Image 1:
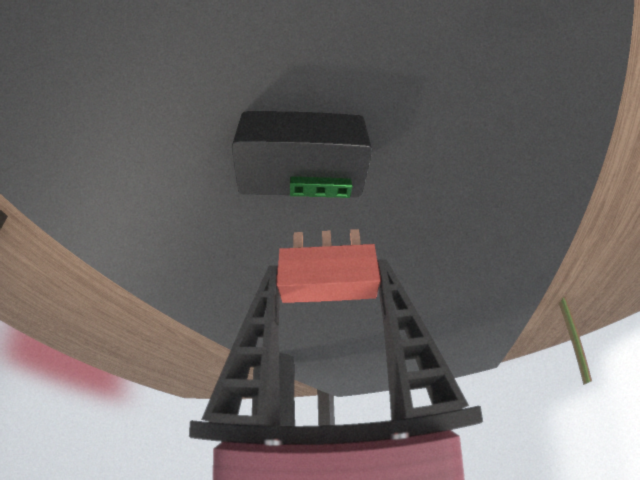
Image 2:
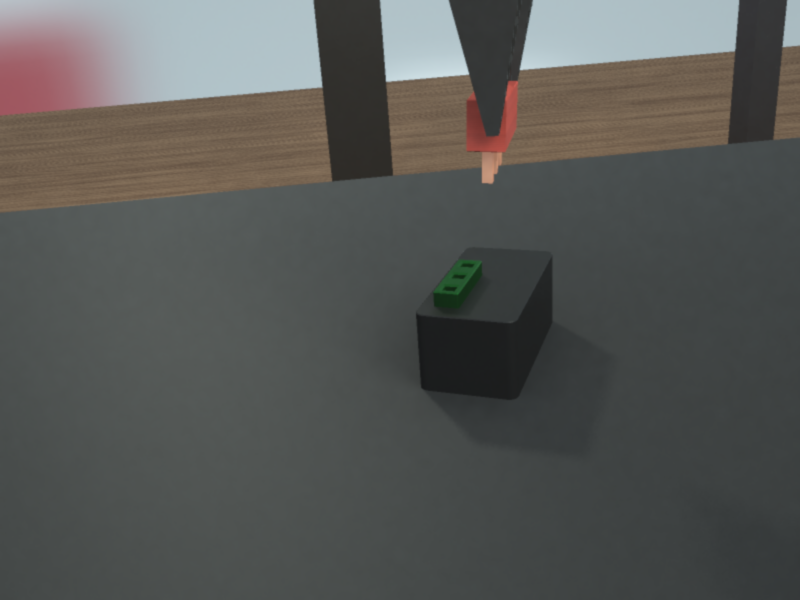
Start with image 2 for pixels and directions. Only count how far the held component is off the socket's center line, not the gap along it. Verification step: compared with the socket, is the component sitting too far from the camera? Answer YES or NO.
NO

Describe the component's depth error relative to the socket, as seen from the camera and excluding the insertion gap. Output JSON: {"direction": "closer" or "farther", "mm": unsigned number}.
{"direction": "closer", "mm": 3.8}

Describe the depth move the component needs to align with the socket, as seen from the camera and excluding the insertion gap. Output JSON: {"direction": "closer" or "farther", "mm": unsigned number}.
{"direction": "farther", "mm": 3.8}

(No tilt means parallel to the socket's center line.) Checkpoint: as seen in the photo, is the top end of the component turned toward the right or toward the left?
right

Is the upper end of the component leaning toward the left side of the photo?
No

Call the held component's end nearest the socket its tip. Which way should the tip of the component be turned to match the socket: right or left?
Right

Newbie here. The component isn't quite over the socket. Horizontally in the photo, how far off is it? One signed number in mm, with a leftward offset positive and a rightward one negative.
-13.7 mm

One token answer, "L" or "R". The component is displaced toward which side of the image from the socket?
R
